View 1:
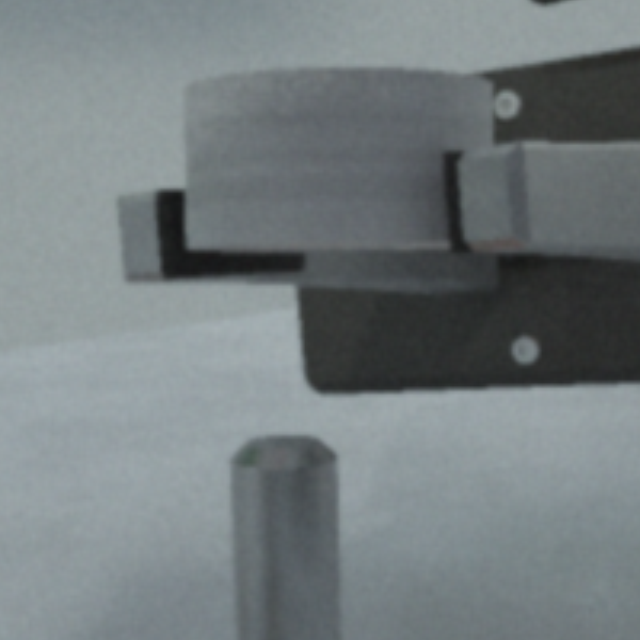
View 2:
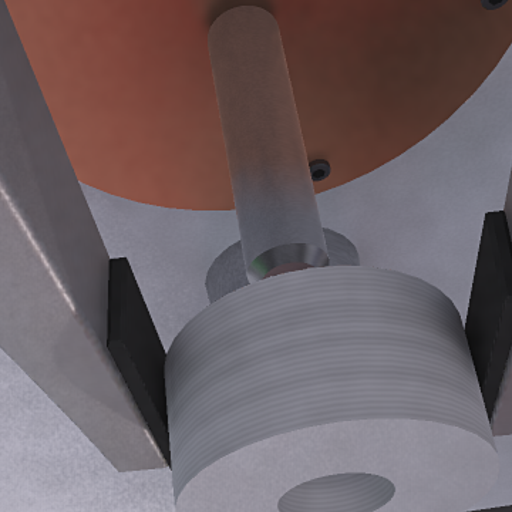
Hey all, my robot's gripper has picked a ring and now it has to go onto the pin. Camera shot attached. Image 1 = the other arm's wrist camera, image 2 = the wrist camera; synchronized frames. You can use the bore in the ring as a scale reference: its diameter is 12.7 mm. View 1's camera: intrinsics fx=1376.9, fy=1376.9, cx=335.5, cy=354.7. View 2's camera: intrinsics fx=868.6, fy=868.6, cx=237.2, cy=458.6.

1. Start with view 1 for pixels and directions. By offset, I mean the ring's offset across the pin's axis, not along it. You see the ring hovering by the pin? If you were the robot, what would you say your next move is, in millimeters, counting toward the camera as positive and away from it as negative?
+10.6 mm
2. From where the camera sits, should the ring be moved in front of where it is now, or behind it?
in front
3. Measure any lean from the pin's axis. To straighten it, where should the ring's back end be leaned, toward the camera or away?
It should be leaned toward the camera.
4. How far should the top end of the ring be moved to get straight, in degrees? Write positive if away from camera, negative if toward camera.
-4°
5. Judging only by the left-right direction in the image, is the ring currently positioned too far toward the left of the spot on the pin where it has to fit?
No
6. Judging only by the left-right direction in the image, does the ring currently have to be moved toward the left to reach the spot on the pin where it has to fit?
Yes
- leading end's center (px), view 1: [340, 247]
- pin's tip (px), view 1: [283, 441]
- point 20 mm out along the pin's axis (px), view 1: [278, 254]
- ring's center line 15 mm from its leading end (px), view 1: [338, 113]
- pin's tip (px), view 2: [290, 280]
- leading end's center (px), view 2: [312, 361]
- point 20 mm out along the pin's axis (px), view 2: [314, 407]
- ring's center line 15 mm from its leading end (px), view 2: [332, 476]
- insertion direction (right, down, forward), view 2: [-0.14, -0.91, 0.40]
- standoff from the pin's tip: 20.1 mm
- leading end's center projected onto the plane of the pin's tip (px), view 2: [285, 222]
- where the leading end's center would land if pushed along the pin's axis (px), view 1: [343, 423]
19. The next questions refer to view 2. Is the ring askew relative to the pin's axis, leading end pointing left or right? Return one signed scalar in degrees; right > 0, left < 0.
1
